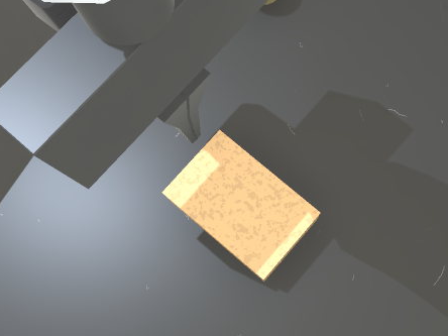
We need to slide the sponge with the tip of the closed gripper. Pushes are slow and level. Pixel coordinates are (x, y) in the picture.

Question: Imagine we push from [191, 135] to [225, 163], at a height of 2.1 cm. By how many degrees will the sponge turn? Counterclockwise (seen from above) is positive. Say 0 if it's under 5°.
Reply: -6
